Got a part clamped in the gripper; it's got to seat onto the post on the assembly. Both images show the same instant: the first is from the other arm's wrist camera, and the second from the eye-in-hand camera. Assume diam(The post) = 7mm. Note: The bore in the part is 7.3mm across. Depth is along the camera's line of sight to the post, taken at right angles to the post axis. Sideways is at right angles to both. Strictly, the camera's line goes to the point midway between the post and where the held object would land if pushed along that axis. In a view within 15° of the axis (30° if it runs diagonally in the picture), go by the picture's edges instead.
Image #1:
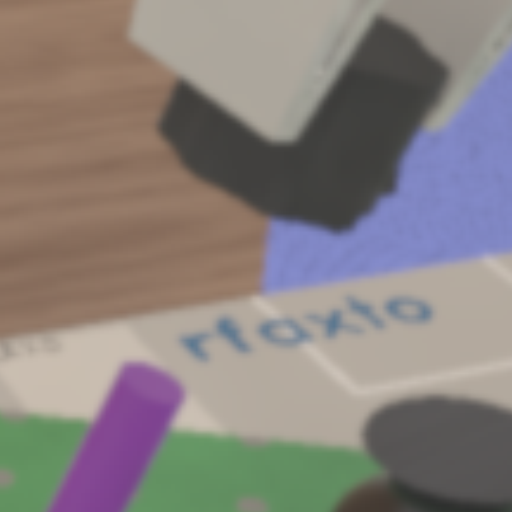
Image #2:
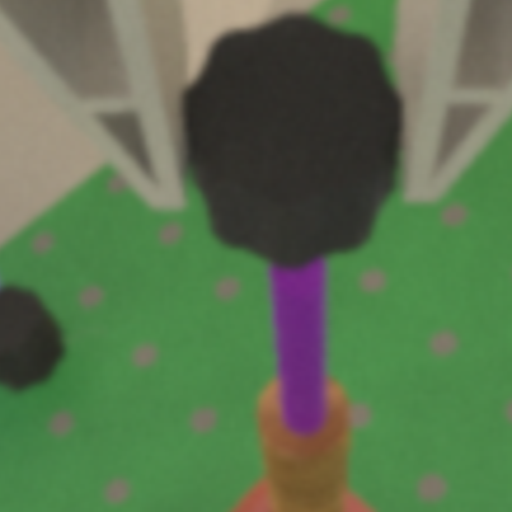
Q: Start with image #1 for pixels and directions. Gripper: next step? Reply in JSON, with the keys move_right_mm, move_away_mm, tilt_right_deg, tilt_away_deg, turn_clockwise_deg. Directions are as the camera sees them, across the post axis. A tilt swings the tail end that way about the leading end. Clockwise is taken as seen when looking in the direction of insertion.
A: {"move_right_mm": 0.1, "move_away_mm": 0.0, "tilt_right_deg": 0, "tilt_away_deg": 0, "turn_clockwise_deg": 0}
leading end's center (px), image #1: (262, 171)
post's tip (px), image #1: (153, 382)
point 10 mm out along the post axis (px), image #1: (196, 298)
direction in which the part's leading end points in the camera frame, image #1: [-0.34, 0.82, 0.46]
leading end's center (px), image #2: (294, 177)
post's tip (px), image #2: (297, 270)
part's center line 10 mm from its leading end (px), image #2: (292, 131)
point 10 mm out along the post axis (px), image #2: (296, 235)
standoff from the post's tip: 24.2 mm
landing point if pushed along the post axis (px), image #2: (297, 269)
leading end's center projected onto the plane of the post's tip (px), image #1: (152, 382)

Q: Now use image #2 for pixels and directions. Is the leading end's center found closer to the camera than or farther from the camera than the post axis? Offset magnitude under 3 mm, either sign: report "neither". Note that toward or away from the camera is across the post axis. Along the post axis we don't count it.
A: neither
